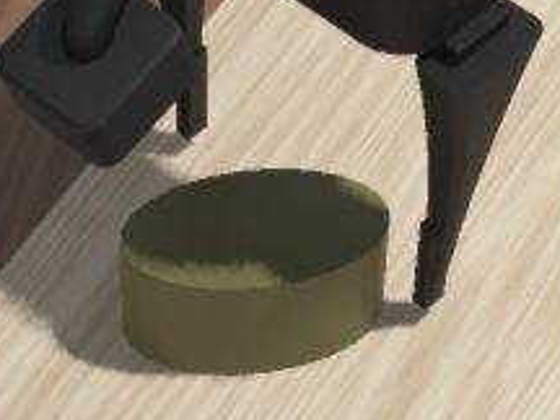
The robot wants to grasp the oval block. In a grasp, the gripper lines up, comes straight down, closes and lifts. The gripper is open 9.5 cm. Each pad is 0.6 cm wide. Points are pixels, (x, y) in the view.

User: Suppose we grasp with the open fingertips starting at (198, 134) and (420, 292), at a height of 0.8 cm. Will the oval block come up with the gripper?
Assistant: No
